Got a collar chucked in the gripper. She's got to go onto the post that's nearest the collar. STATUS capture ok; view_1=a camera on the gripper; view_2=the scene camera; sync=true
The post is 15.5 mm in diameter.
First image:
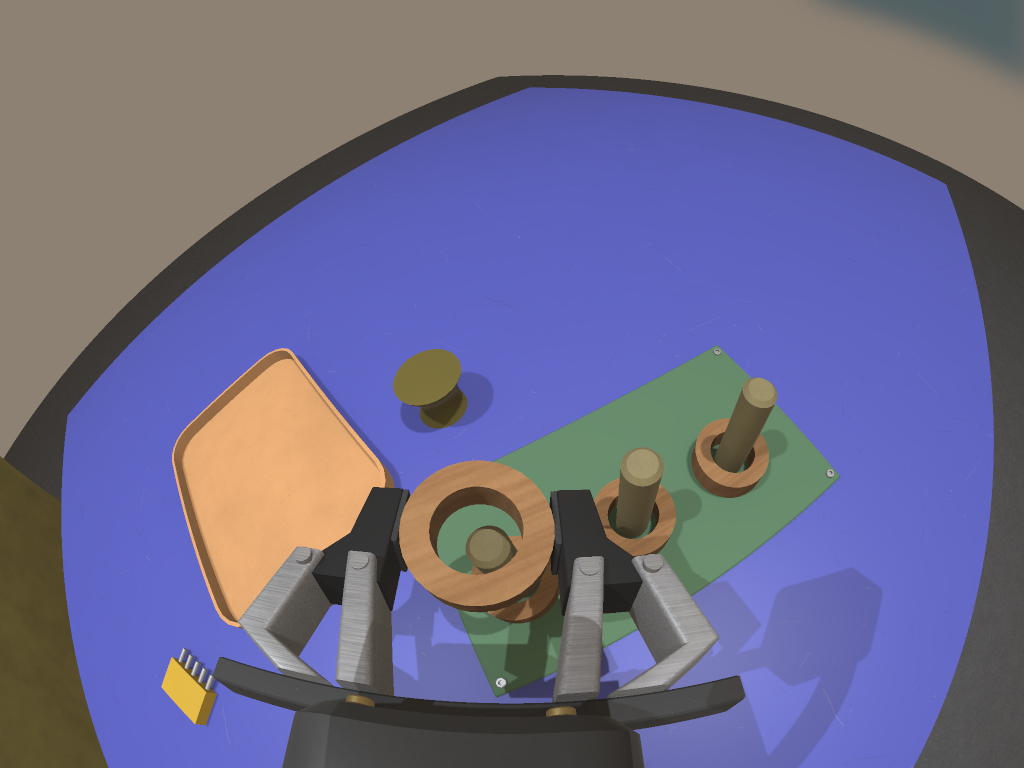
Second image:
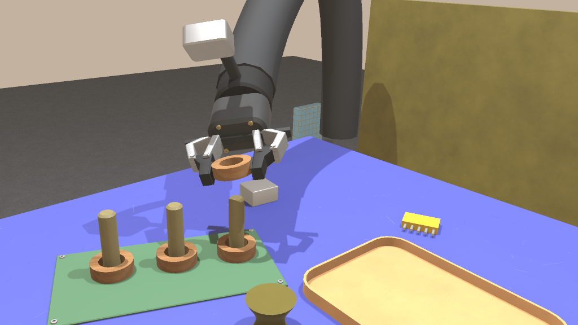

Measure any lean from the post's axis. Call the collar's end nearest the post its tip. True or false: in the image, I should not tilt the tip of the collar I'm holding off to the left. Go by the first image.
True
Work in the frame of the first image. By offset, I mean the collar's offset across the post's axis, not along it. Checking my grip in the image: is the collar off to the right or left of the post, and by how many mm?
Right, 3.8 mm
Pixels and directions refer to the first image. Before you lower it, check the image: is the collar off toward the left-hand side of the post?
No
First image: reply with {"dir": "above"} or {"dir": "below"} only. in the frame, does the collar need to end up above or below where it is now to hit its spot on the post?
{"dir": "above"}
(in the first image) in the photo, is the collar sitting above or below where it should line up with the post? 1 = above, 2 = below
2
